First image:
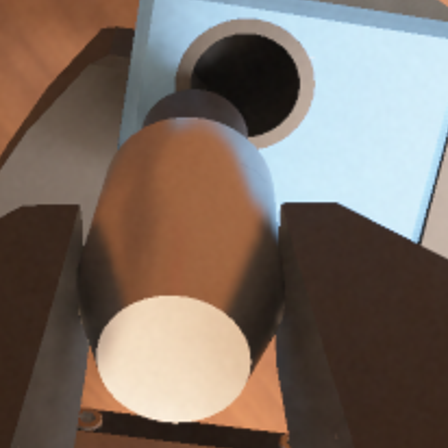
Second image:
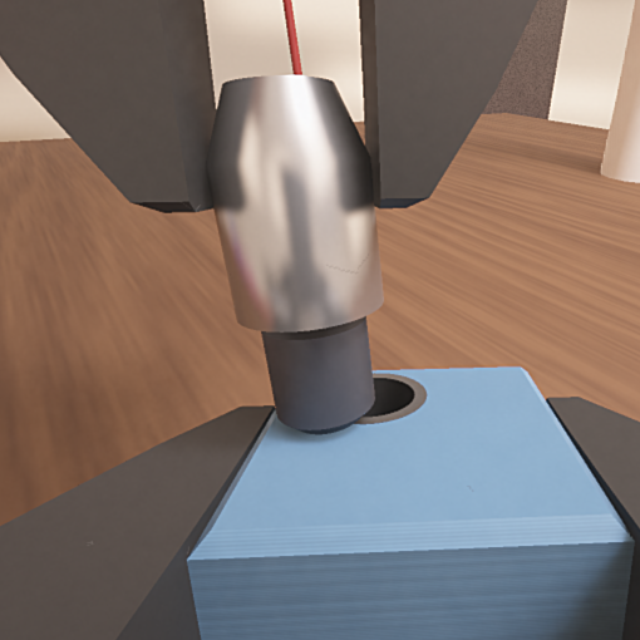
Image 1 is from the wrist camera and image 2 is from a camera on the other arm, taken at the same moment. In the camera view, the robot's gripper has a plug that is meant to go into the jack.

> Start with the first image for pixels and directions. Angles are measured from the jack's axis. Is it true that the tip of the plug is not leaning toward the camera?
No

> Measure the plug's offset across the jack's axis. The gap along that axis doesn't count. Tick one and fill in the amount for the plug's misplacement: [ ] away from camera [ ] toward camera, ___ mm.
Away from camera, 4.3 mm

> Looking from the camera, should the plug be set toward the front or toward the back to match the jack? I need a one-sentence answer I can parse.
It should be set toward the front.

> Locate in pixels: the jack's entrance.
[244, 86]

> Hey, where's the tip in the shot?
[194, 132]

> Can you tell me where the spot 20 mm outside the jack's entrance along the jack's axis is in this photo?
[263, 162]

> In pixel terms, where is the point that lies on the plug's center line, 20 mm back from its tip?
[185, 229]

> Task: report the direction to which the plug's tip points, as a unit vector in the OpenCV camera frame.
[0.05, -0.32, 0.95]

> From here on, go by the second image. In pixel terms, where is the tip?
[328, 415]

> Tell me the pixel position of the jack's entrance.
[370, 395]

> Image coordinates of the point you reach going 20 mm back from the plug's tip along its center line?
[304, 252]

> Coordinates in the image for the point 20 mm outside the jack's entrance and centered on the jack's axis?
[363, 247]

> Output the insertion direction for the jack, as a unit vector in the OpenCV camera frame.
[0.01, 0.96, 0.27]

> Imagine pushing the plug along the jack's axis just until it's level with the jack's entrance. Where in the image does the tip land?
[328, 418]

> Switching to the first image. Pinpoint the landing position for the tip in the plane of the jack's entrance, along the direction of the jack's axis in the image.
[194, 130]

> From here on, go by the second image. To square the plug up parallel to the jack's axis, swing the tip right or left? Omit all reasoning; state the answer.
left
